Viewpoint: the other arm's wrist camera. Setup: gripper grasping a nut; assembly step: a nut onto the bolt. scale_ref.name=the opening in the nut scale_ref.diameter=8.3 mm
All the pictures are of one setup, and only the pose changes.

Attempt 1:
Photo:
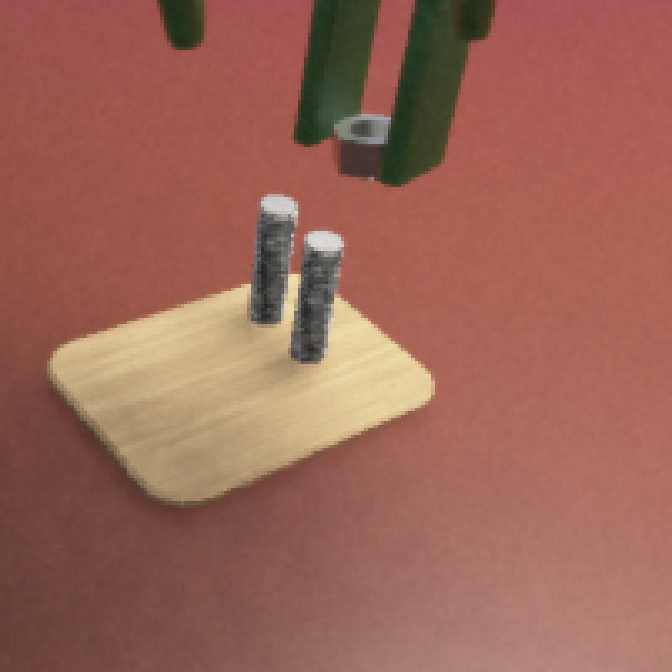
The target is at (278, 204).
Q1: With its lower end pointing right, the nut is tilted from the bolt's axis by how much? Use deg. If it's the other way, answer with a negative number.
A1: 7.8

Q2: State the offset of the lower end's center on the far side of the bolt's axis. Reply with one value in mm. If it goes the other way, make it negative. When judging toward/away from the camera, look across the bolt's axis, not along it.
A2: -21

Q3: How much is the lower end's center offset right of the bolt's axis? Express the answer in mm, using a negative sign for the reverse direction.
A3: 16

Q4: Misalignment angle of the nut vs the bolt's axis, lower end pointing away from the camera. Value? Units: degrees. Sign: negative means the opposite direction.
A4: -4.9

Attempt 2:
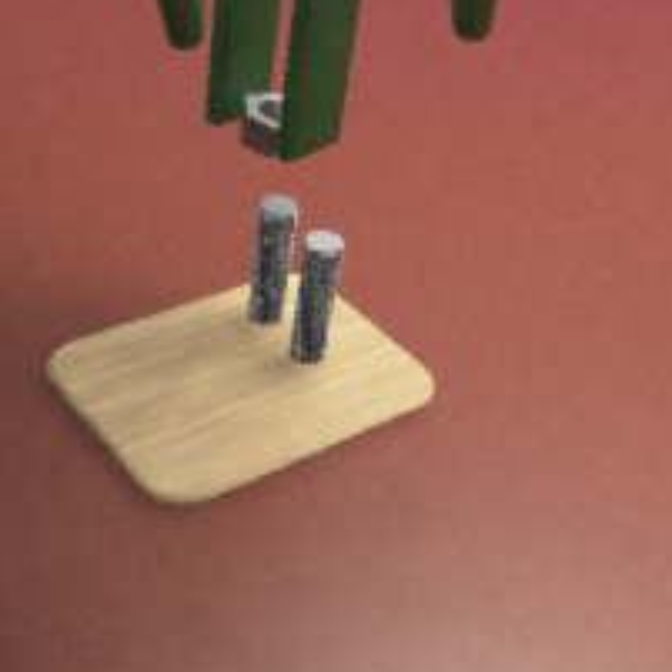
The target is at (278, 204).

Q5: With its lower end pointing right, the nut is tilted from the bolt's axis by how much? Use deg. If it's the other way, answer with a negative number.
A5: -7.9

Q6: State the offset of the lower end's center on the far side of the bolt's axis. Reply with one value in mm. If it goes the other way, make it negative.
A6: 1

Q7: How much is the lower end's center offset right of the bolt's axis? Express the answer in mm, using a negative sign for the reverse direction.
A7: -3

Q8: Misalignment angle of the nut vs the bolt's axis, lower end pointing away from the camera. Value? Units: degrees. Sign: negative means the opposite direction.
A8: 2.0

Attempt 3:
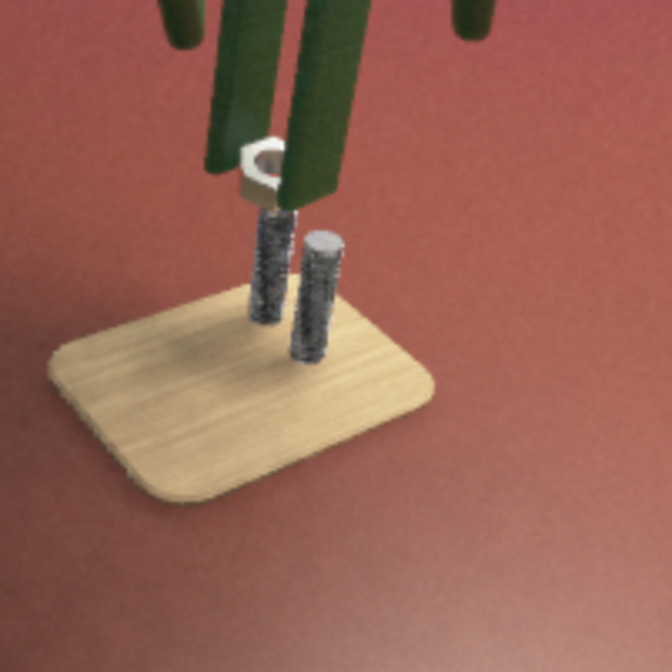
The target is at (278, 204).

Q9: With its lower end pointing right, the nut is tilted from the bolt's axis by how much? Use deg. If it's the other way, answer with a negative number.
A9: -3.3

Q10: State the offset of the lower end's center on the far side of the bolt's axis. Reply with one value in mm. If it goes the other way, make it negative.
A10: -1

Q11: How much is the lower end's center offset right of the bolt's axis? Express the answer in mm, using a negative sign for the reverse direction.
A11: -2

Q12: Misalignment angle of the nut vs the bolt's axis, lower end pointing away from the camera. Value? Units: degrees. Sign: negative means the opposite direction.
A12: 14.3

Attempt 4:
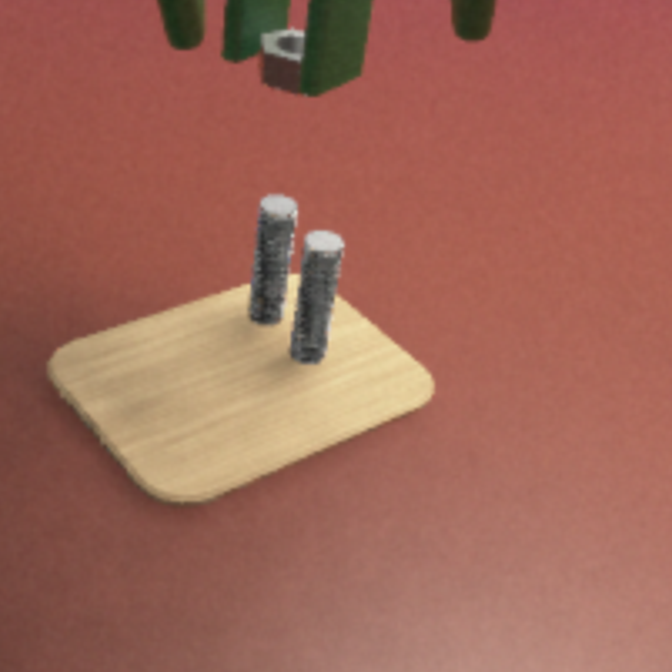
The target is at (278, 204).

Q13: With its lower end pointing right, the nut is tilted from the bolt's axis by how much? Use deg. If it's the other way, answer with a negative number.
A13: 0.0

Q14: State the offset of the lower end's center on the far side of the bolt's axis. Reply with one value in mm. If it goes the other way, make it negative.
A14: 0

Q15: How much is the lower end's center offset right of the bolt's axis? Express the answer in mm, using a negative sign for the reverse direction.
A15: 0

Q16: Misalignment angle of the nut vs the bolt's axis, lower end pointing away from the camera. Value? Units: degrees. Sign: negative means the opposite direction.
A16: 0.0

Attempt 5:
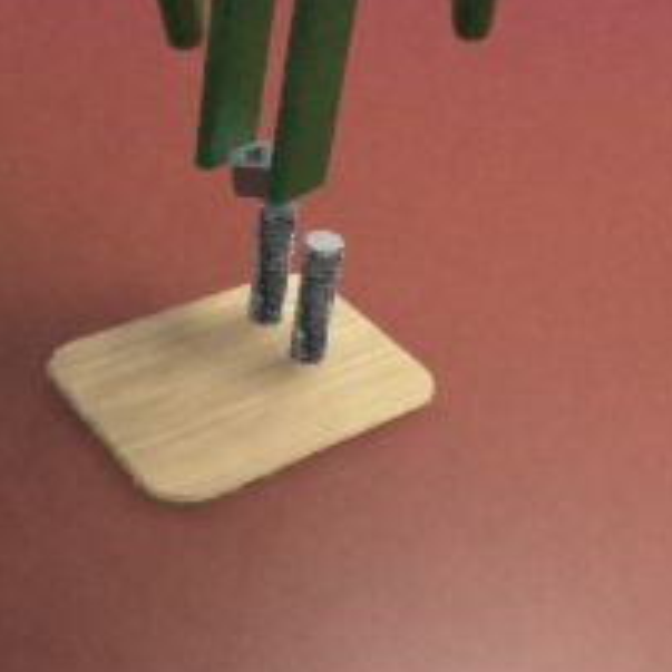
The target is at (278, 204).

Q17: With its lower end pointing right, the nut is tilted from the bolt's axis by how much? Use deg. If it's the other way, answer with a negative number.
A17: 10.2

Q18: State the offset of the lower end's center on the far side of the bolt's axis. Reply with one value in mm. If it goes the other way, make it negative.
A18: 1

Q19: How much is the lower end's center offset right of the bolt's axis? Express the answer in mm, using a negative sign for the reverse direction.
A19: -3

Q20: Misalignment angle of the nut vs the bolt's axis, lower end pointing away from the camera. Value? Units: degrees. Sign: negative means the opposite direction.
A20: -6.2

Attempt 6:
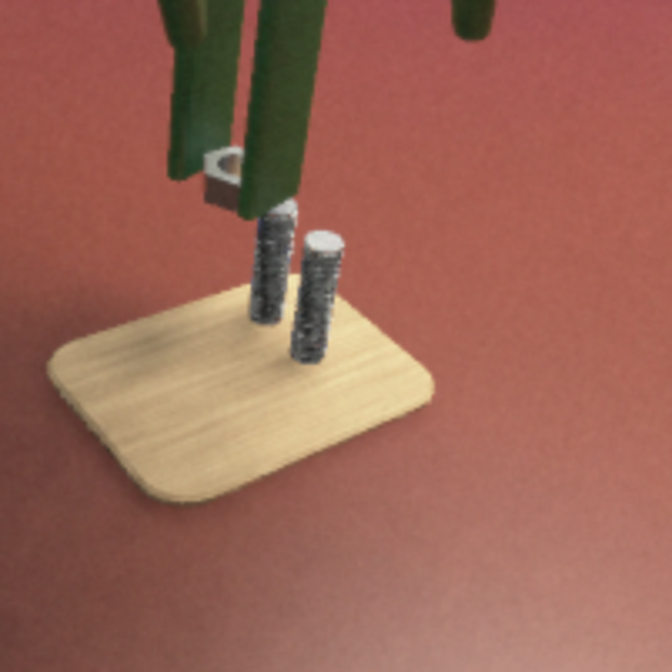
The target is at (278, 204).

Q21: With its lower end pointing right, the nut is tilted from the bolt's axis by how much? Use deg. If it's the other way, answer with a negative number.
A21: -0.9

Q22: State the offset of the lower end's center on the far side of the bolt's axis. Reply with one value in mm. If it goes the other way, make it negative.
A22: -1

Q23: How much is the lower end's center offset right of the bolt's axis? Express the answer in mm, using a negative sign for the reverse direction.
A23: -9

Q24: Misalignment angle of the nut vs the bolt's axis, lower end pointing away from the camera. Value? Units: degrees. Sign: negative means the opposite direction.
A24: 2.3

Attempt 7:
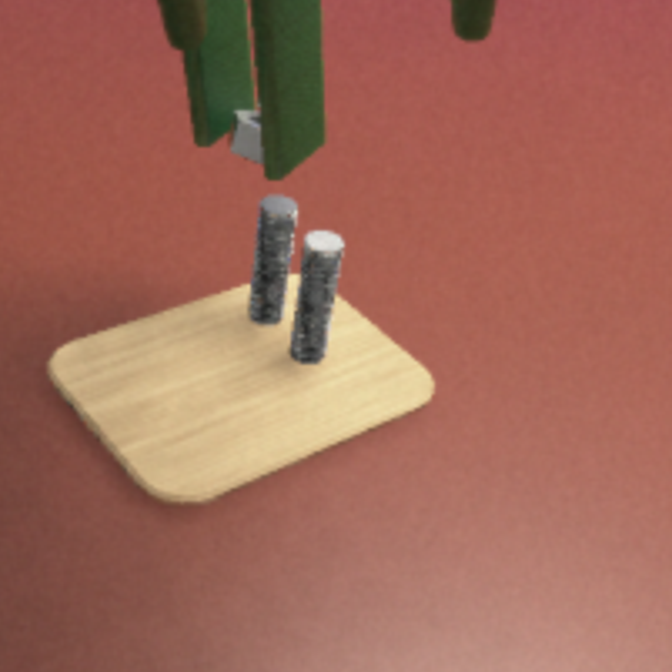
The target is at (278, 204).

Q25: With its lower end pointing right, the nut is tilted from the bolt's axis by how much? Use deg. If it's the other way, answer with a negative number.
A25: -10.3

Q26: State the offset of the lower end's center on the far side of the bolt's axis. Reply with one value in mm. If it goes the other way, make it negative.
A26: 4

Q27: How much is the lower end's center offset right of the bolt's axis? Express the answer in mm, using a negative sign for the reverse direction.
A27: -5

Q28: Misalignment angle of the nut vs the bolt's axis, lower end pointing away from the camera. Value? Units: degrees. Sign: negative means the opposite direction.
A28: -13.1

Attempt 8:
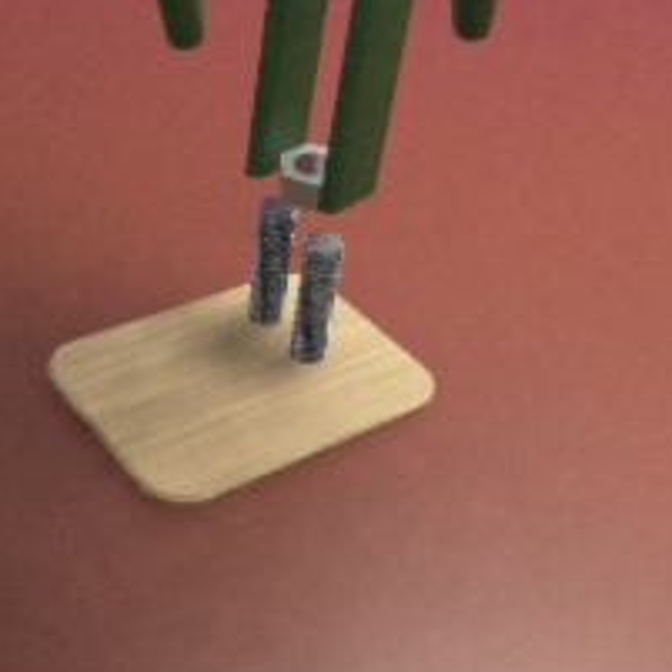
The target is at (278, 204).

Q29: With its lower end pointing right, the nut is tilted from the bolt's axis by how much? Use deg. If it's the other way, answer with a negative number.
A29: 3.8

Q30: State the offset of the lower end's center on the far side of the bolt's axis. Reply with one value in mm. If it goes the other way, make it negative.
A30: 2

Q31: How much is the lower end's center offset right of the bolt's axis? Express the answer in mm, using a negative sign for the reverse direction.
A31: 6

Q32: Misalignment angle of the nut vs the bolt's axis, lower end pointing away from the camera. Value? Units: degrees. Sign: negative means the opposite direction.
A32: 6.0
